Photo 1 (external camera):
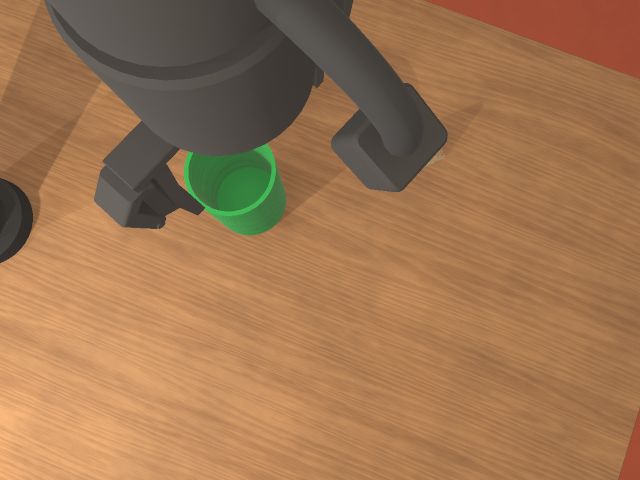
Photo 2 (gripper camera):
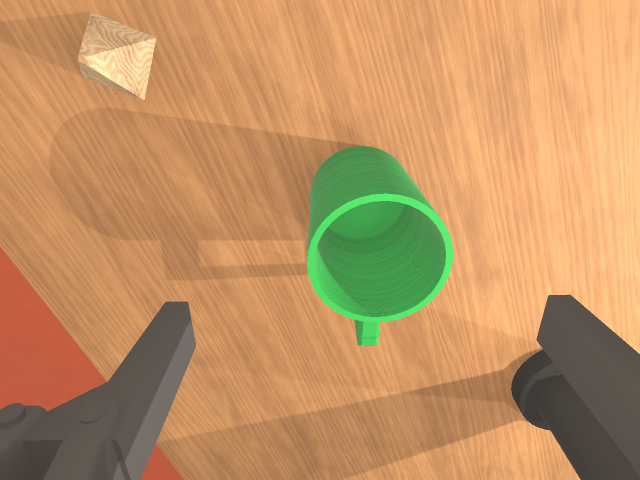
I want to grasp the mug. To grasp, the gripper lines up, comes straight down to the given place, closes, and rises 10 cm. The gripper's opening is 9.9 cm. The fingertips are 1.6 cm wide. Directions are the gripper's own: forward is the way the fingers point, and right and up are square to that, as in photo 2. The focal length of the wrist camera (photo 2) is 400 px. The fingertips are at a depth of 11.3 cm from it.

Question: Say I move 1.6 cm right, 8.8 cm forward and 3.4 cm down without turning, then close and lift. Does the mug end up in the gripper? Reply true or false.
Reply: true

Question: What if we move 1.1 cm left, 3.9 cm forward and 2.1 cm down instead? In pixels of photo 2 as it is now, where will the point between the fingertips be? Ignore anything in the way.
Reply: (325, 305)

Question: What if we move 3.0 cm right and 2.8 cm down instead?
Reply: (458, 393)
